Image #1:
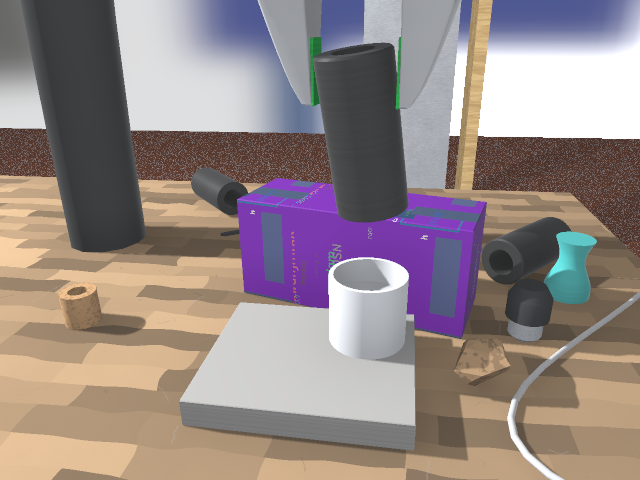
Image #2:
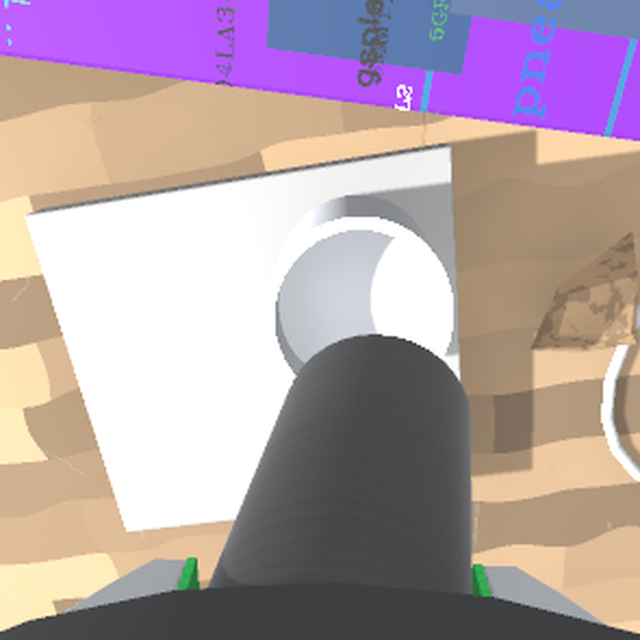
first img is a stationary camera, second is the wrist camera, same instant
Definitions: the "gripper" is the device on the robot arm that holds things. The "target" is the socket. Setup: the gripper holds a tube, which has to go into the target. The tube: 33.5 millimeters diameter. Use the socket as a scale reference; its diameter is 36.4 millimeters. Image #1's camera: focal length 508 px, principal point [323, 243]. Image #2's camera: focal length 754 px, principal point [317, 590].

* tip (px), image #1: [372, 206]

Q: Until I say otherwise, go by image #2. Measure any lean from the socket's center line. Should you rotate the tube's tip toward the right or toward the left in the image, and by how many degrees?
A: Toward the left, 8°

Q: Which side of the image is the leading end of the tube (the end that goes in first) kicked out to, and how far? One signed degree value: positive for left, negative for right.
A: -8°

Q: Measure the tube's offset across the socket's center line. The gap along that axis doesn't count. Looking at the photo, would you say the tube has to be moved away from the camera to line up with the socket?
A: No

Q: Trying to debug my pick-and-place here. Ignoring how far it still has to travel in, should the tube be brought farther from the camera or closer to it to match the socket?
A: Closer
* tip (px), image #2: [375, 426]

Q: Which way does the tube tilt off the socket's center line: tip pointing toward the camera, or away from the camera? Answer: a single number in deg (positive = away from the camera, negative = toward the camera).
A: -6

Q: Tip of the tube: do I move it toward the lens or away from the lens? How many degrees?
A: Away from the lens, 6°
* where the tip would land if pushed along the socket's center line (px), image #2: [369, 360]
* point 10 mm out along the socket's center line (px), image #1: [369, 256]
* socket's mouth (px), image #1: [368, 273]
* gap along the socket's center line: 39.5 mm
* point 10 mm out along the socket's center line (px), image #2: [358, 333]
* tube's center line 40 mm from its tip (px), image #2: [349, 562]
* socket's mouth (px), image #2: [358, 321]
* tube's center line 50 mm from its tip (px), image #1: [359, 99]
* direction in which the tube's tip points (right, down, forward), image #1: [0.16, 0.88, 0.45]
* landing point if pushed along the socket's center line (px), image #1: [370, 281]

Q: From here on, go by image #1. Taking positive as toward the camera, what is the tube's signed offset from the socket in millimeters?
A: +8.8 mm

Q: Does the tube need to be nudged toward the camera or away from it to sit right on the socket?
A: Away from it
